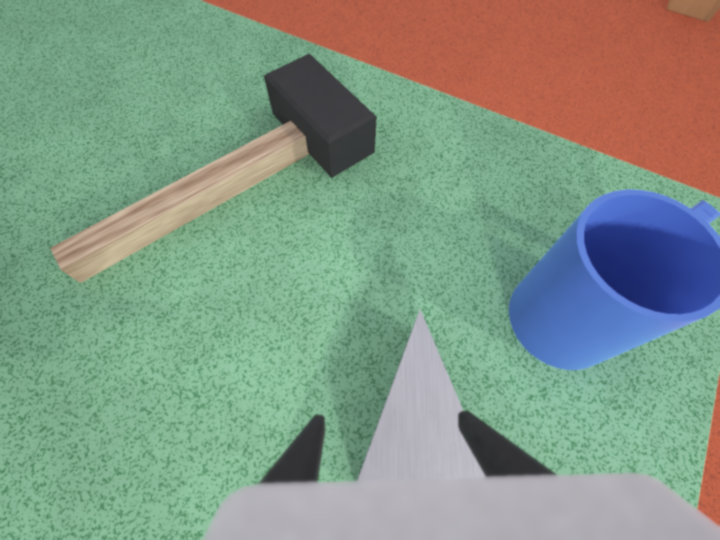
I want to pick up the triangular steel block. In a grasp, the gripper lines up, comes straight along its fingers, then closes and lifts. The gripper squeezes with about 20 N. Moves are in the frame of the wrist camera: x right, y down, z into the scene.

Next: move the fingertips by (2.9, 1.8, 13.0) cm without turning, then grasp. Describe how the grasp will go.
A finger hits the triangular steel block on the way in.

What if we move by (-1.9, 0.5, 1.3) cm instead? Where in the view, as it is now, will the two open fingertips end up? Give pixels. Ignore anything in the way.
(276, 423) and (398, 419)

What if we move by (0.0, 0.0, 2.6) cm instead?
(330, 399) and (442, 396)

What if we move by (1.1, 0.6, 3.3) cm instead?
(357, 408) and (464, 405)

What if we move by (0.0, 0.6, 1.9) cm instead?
(329, 419) and (445, 416)
